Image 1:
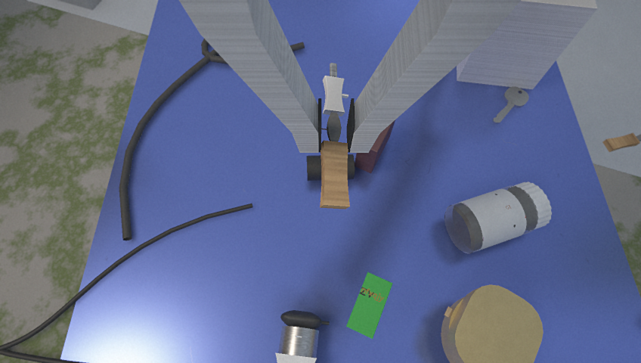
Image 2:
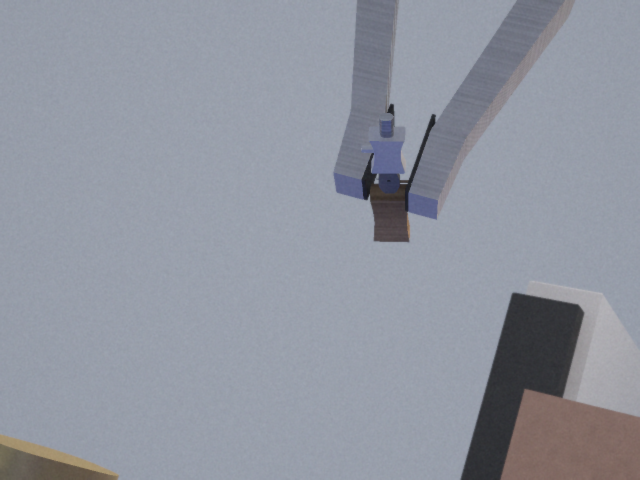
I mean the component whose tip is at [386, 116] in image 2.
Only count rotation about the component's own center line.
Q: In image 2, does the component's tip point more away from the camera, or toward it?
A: Toward
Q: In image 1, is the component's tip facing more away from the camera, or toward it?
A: Away
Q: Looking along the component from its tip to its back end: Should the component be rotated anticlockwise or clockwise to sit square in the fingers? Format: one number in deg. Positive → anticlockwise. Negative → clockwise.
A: -16
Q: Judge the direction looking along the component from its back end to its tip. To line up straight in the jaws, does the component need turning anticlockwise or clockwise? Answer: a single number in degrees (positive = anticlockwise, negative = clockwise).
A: 16
